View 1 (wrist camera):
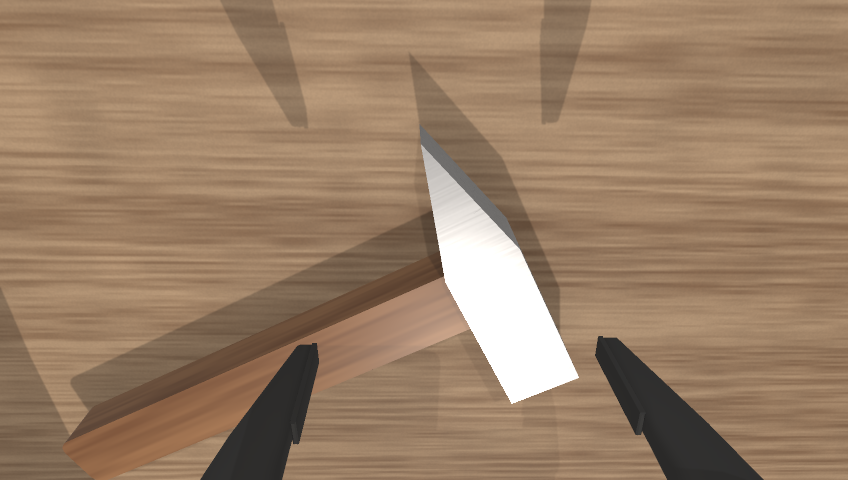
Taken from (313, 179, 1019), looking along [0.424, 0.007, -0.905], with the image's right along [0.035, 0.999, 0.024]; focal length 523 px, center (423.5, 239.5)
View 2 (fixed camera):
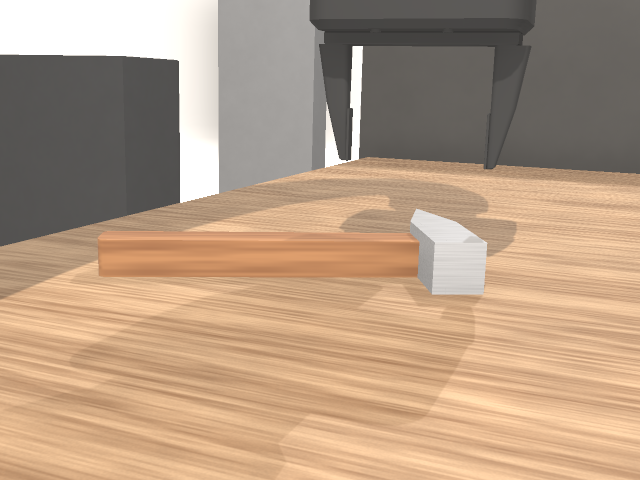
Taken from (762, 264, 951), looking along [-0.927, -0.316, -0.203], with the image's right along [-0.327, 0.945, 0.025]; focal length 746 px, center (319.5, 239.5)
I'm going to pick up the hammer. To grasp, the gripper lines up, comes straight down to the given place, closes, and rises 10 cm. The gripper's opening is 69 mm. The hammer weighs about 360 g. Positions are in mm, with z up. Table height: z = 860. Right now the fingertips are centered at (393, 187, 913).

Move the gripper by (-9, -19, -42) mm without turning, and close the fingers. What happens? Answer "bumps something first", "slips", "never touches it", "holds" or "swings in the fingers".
bumps something first

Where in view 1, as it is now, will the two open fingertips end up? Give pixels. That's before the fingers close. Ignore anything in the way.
(275, 246) and (495, 242)

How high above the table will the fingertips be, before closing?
11 mm
